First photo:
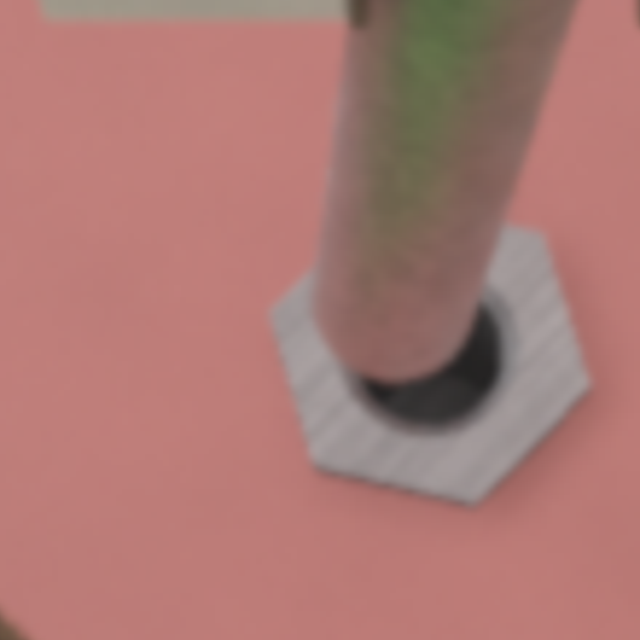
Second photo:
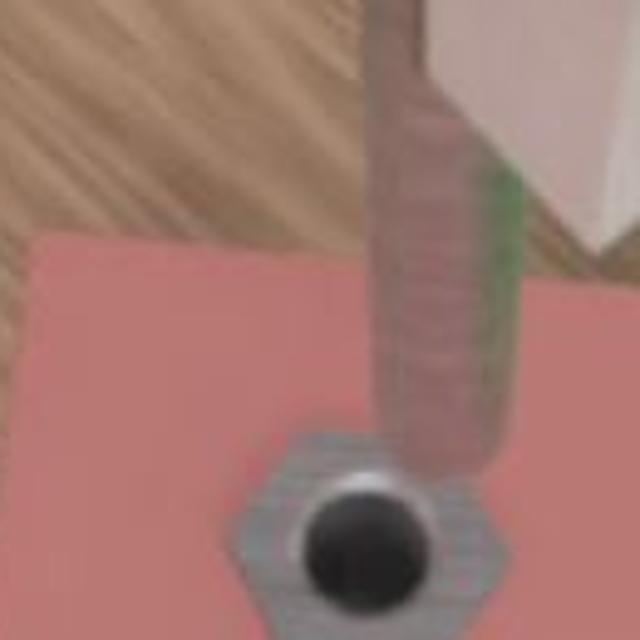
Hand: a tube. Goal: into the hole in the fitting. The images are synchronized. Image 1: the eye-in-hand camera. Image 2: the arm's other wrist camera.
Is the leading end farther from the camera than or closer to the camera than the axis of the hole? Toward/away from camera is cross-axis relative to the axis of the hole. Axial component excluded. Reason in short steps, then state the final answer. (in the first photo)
The first photo: leading end at (392, 302), hole at (429, 348)
The second photo: leading end at (441, 419), hole at (367, 546)
Let g be the gap along the axis, d the offset away from the first photo's camera, and s the offset to the right in the first photo
s ≈ -1.9 mm
In the first photo it looks 3.0 mm out along the axis: 0.28 g + 0.96 d + 0.02 s = 3.0
In the second photo it looks 9.5 mm out along the axis: 0.35 g - 0.77 d + 0.53 s = 9.5
Solving: g = 22.5 mm, d = -3.4 mm
So: closer
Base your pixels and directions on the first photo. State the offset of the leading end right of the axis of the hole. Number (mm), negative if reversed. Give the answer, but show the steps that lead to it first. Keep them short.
Leading end at (392, 302), hole at (429, 348)
Gap along the axis ≈ 22.4 mm
Pushed straight in, it lands at (406, 399)
Its miss has a component of 28.6 px left
Scale that way ≈ 14.74 px/mm
Offset = 28.6 / 14.74 = 1.9 mm
So: -1.9
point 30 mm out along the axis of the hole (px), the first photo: (413, 201)
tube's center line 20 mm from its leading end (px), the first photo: (418, 186)
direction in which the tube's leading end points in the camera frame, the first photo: [-0.12, 0.16, 0.98]
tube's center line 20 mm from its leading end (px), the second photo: (445, 263)
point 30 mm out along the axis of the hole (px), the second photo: (395, 386)
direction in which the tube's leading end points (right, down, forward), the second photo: [-0.01, 0.41, 0.91]
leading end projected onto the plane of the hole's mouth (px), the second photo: (415, 534)
